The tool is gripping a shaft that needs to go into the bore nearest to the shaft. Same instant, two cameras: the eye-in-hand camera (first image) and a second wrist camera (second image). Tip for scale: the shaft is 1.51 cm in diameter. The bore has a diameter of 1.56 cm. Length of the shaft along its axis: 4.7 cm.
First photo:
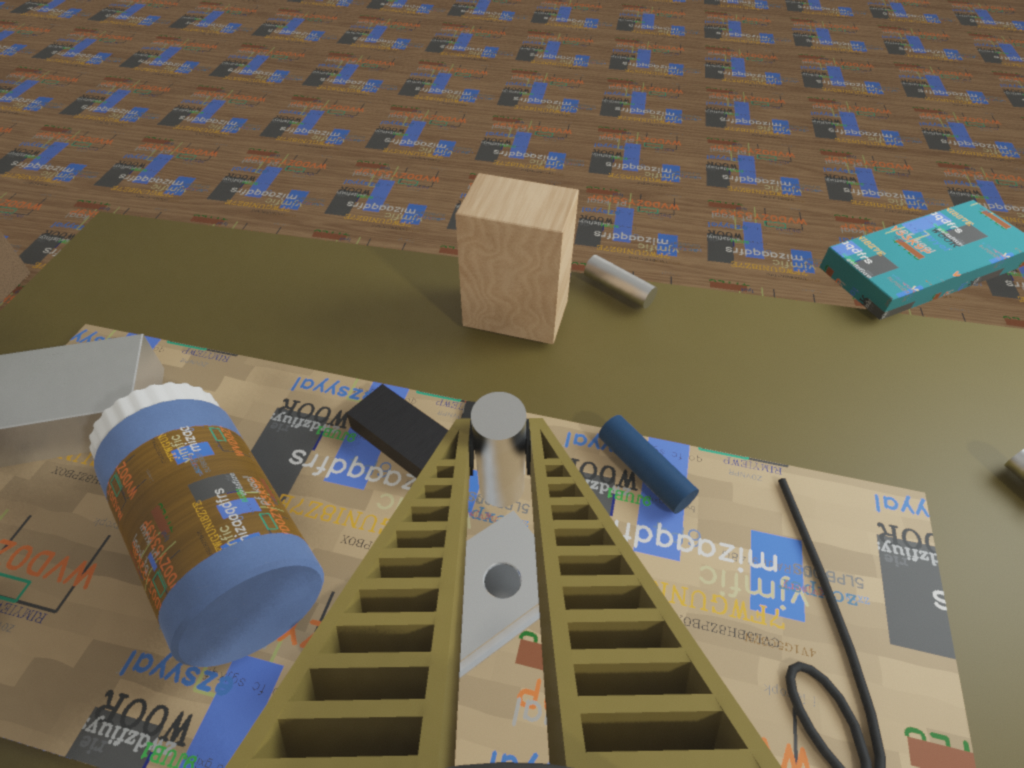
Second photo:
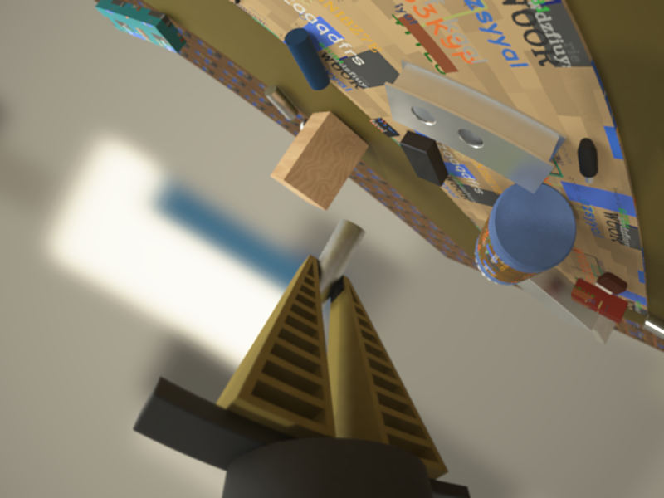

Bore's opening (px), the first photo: [502, 579]
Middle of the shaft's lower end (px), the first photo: [501, 485]
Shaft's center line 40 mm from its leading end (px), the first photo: [499, 427]
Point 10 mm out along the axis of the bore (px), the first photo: [502, 569]
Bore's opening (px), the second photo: [423, 115]
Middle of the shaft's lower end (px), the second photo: [353, 226]
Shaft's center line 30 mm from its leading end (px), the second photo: [325, 275]
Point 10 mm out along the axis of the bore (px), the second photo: [414, 128]
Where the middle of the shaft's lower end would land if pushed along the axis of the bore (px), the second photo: [423, 115]
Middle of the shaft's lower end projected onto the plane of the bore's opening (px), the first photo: [502, 580]

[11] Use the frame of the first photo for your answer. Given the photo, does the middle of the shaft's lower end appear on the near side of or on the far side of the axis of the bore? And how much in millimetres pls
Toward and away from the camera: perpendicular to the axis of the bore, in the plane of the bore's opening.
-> 0 mm

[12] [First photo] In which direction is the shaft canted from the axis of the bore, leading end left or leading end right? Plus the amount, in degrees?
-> Right, 1.0°

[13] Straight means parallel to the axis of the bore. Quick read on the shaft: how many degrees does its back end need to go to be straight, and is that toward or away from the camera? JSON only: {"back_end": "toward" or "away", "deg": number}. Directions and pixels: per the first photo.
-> {"back_end": "away", "deg": 7.3}

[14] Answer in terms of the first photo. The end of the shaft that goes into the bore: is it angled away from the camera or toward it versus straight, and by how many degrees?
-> Away from the camera, 7.3°
